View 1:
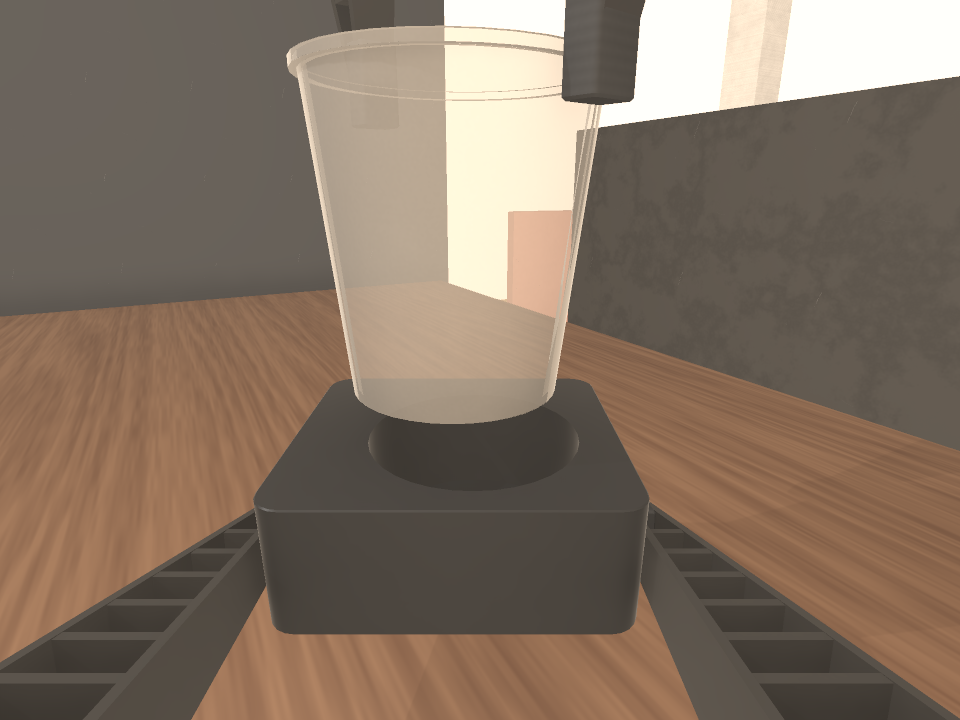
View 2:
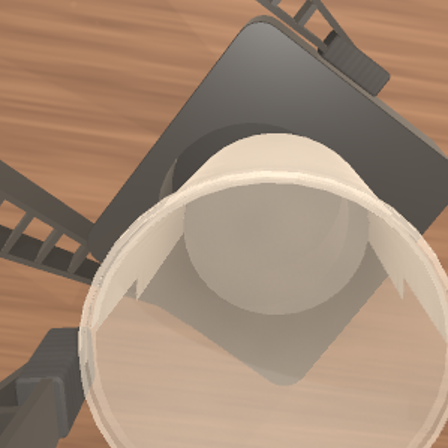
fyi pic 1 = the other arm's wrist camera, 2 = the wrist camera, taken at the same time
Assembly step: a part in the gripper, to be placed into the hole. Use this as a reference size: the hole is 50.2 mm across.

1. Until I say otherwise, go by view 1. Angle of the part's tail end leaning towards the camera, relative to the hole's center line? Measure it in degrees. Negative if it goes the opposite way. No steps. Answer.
-0.7

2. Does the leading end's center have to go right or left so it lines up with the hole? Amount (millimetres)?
Right, 4.4 mm

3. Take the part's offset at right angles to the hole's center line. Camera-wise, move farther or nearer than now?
Nearer

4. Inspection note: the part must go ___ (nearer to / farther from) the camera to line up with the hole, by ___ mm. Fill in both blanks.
Nearer to, 4.6 mm
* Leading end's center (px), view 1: [455, 382]
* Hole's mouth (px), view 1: [473, 434]
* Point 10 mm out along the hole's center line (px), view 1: [473, 396]
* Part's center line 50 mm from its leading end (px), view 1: [454, 163]
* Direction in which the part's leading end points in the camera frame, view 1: [-0.01, 0.95, 0.31]
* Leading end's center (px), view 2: [276, 227]
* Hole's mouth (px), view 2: [253, 216]
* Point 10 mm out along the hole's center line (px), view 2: [251, 228]
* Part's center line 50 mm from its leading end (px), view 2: [273, 311]
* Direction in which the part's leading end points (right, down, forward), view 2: [-0.02, -0.22, 0.98]
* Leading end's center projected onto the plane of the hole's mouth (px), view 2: [277, 213]
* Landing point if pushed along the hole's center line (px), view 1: [455, 426]

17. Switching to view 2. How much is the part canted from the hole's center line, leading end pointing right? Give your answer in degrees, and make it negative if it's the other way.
-0.4

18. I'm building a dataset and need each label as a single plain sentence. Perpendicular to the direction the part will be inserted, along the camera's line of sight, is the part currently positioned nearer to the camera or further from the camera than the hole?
It is positioned nearer to the camera.

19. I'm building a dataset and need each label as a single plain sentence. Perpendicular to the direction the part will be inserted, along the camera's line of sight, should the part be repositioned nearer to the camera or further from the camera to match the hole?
It should be repositioned further from the camera.
